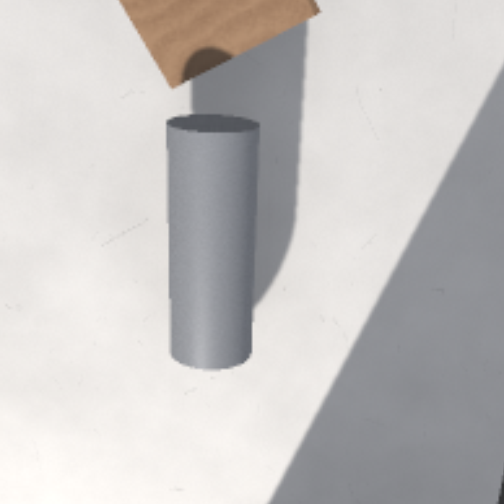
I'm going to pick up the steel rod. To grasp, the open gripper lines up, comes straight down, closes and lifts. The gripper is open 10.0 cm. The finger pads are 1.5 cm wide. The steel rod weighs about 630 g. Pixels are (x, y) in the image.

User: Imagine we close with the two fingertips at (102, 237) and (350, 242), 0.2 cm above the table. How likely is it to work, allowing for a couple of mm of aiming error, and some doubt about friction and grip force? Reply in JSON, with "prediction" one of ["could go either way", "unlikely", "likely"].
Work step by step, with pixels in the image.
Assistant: Way in: clear.
The fingers overlap it by 3.1 cm from their tips.
Width at the pads: 3.3 cm
Once gripped, the pads press on it head-on.
Weight: about 630 g
Center of mass: (212, 245), 0.2 cm horizontally from the middle of where it's gripped
The pads can hold that.
Answer: {"prediction": "likely"}
